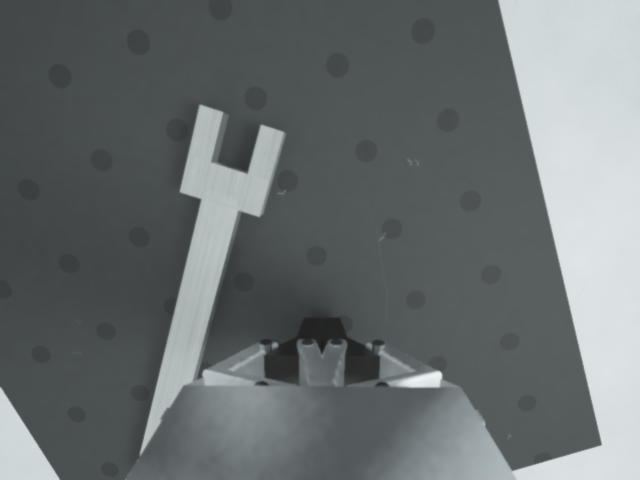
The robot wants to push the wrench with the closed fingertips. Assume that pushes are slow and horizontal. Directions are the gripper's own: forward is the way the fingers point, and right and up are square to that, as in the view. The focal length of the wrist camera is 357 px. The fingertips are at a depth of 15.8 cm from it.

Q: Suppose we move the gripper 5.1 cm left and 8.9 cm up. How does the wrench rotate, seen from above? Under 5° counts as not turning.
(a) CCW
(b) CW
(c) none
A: a
